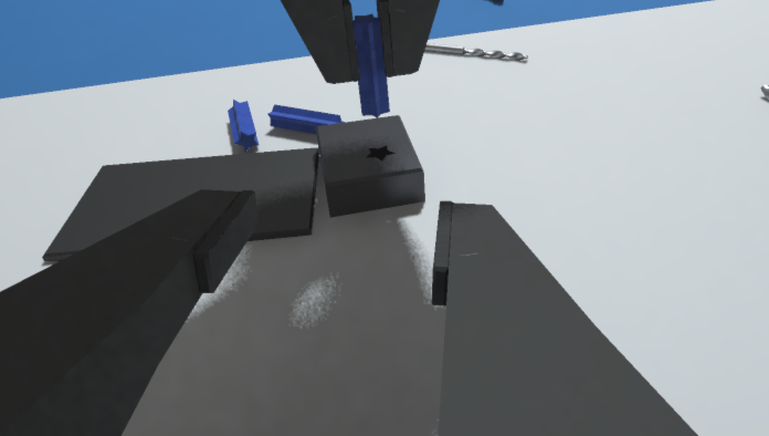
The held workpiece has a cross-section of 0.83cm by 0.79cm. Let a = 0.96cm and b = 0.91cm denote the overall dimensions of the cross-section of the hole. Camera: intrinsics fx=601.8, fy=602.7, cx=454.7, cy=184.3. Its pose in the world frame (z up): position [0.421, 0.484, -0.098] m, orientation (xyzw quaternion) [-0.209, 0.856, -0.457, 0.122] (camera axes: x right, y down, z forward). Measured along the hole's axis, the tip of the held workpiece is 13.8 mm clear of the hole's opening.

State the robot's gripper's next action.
It's lined up and straight, so slide it straight in.
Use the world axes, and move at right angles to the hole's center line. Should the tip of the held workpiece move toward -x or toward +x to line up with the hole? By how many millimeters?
0.1 mm -x
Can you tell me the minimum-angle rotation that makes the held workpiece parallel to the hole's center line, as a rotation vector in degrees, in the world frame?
[0, 0, 0]
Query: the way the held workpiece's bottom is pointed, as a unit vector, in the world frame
[0.00, 0.00, -1.00]
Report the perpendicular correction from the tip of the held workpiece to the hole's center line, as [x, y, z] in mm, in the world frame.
[-0.1, -0.1, 0.0]
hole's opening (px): [379, 152]
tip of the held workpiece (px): [375, 112]
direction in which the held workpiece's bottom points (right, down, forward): [0.02, 0.83, 0.55]
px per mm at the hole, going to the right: 3.3
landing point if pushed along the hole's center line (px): [379, 153]
